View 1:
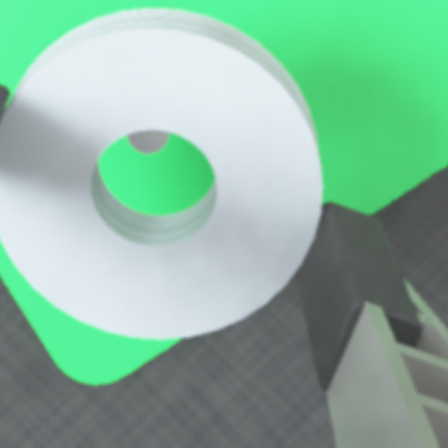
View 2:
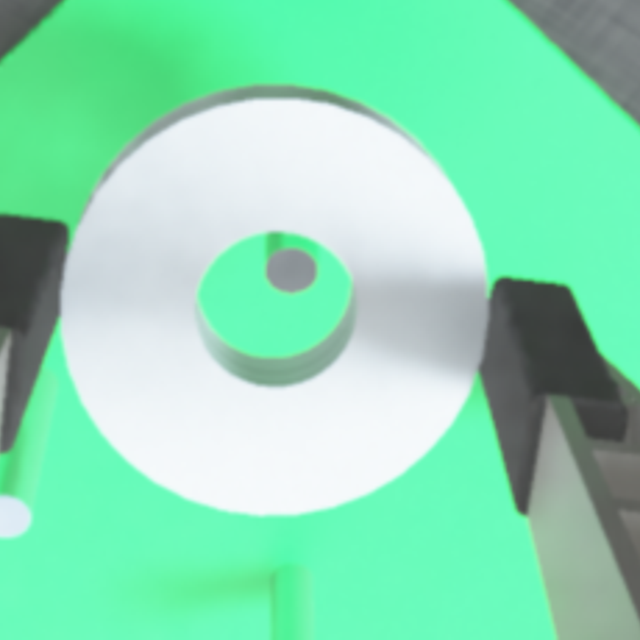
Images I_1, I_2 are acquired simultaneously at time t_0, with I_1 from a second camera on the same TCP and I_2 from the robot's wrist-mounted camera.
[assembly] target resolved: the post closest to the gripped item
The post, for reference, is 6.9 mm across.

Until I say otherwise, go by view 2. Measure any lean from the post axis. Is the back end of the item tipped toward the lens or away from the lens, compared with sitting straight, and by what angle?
Toward the lens, 16°

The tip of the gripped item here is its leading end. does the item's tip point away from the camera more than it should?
yes

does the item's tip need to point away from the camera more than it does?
no

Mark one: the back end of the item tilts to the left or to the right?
right

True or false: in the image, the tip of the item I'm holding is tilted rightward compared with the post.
False

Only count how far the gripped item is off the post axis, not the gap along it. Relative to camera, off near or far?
Near

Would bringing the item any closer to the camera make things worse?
Yes

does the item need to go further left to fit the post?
no

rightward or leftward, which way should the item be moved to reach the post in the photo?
rightward
